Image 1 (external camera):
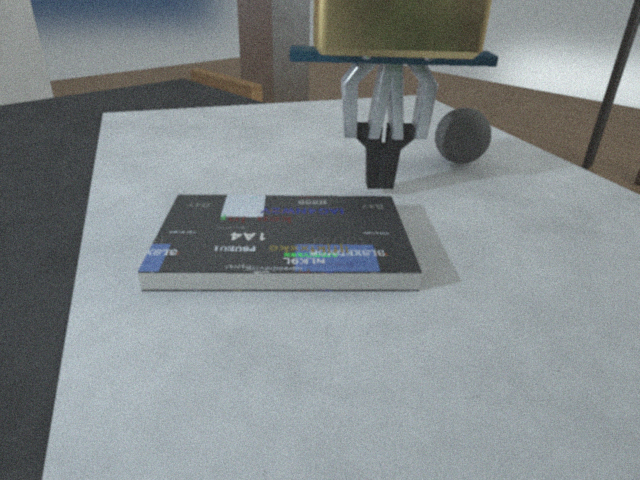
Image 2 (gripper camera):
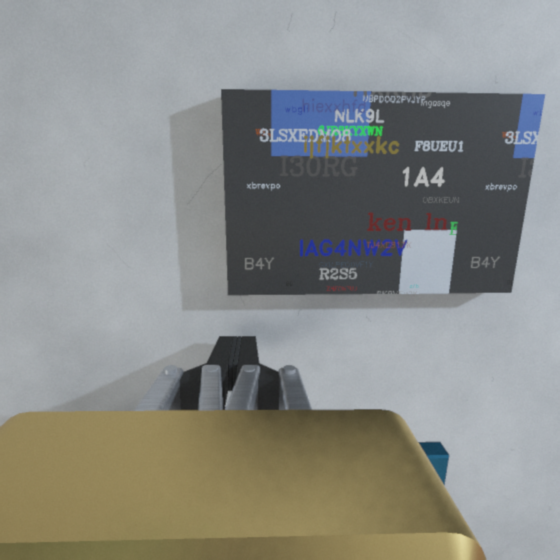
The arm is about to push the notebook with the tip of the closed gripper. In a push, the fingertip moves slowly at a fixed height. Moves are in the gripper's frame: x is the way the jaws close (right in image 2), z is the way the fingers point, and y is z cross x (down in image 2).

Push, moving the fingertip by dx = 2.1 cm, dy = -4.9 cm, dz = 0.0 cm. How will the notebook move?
It slides, and turns clockwise by about 15° (seen from above).

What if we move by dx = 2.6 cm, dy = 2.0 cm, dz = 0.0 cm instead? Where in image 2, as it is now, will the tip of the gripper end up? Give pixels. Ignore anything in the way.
(291, 385)

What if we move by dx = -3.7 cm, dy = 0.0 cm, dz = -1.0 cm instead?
(152, 357)
